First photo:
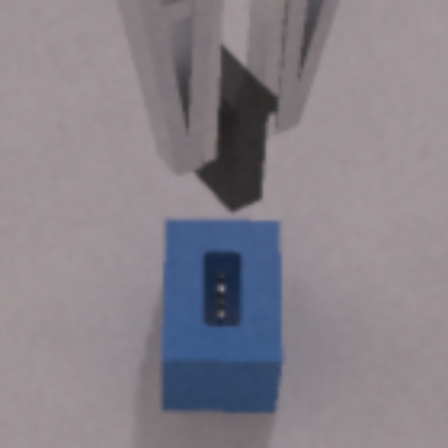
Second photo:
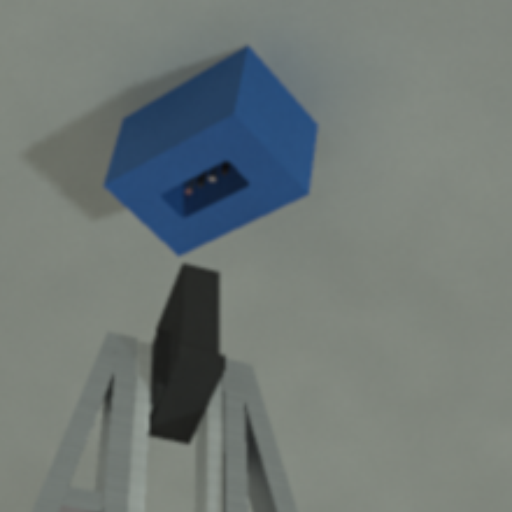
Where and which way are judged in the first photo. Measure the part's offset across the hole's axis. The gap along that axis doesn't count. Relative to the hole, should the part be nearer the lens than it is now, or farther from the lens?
Nearer

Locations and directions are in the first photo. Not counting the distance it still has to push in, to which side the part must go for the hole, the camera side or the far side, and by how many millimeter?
To the camera side, 2 mm.

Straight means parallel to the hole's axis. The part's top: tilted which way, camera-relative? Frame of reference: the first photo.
Away from the camera.

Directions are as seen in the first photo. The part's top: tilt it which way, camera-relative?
Toward the camera.

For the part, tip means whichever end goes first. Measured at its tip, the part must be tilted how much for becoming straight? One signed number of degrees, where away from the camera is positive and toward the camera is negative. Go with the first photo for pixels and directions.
+10.1°

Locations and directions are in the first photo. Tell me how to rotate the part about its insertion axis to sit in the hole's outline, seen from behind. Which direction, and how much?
Clockwise, 33.3 degrees

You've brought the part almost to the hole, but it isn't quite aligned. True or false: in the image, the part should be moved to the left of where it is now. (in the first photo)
False

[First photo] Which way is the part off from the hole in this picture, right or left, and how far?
Left, 1 mm

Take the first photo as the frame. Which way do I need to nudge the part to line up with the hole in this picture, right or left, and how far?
Right, 1 mm
